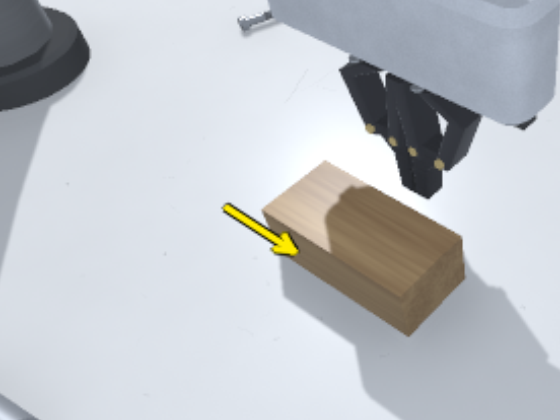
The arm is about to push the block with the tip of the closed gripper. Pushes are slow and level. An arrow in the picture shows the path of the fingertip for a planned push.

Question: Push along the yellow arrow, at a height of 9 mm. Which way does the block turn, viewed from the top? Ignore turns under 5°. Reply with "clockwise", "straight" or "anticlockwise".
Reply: anticlockwise
